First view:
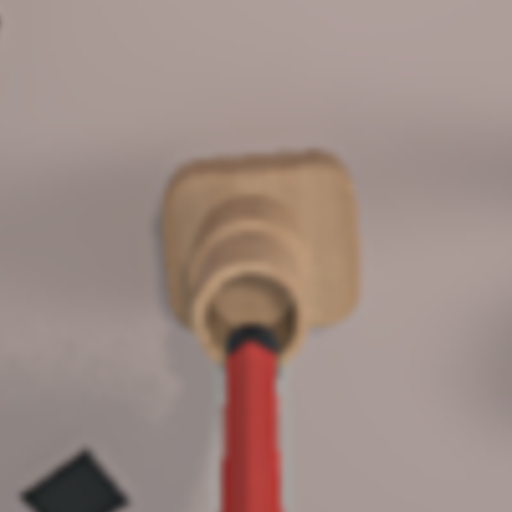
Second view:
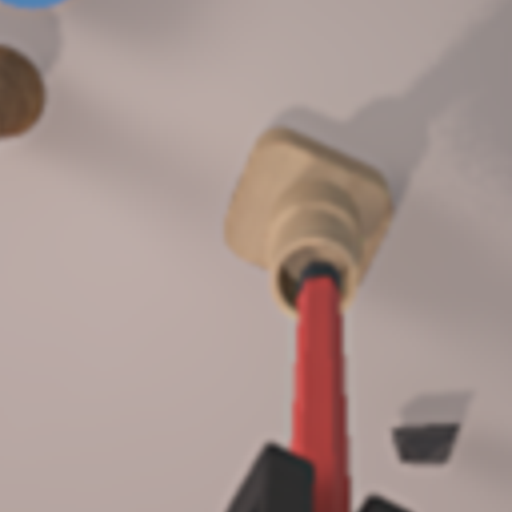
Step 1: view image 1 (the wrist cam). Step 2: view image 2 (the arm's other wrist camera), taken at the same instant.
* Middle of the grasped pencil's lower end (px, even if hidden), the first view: [251, 346]
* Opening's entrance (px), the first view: [251, 320]
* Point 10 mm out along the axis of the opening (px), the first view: [251, 335]
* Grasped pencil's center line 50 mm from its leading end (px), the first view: [251, 443]
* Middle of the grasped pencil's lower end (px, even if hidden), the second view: [320, 278]
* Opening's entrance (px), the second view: [314, 281]
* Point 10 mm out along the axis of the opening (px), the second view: [313, 294]
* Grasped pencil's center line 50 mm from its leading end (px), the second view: [320, 355]
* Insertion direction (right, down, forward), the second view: [0.00, -0.45, 0.89]
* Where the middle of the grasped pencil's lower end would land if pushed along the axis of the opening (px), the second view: [320, 270]
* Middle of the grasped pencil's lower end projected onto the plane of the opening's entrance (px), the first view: [251, 336]
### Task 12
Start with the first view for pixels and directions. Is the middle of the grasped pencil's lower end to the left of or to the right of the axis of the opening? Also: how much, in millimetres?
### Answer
Right, 0.1 mm
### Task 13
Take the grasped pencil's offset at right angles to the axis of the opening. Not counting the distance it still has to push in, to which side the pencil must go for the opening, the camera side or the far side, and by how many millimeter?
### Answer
To the camera side, 3.0 mm.
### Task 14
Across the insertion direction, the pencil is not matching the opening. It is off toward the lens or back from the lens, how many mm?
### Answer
Back from the lens, 3.0 mm.
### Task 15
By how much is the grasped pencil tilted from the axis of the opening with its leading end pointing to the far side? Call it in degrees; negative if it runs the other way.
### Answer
-0.2
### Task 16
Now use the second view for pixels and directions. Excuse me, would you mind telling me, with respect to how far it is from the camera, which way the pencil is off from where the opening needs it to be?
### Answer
Too near the camera
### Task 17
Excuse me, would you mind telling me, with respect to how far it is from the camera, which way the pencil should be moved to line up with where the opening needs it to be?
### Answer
Farther from the camera
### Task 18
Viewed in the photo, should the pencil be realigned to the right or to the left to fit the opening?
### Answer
Left
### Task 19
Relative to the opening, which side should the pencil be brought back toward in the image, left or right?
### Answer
Left
